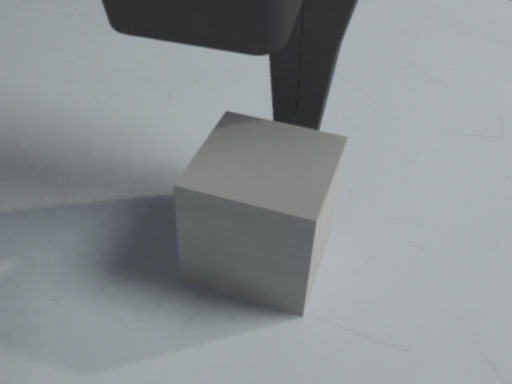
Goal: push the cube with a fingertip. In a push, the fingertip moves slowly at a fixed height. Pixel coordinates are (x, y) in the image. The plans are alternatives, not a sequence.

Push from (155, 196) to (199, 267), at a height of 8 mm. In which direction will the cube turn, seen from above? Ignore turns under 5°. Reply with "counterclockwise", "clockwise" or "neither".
counterclockwise

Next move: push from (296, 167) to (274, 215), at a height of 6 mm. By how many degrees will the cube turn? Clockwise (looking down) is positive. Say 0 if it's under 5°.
0

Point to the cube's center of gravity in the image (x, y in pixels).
(263, 210)

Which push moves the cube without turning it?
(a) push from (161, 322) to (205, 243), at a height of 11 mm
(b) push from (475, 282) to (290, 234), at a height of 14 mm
(b)

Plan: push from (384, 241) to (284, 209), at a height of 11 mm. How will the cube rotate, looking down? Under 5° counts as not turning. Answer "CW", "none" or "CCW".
CCW

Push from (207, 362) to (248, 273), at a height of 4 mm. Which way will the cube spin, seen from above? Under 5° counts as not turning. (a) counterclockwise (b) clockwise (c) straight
c

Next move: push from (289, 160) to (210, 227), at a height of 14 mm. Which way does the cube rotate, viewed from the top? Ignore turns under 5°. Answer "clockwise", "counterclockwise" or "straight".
counterclockwise

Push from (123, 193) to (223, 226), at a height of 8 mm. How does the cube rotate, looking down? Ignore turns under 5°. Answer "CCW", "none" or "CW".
none

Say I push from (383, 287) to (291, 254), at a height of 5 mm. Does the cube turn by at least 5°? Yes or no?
No

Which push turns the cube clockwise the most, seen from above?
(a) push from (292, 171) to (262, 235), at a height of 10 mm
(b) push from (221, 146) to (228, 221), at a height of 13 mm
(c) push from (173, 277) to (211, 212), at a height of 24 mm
(c)

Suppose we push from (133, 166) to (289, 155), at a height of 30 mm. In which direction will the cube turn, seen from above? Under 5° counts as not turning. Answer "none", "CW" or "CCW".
CW

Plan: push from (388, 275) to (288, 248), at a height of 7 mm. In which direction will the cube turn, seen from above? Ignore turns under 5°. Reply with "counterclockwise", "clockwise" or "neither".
neither
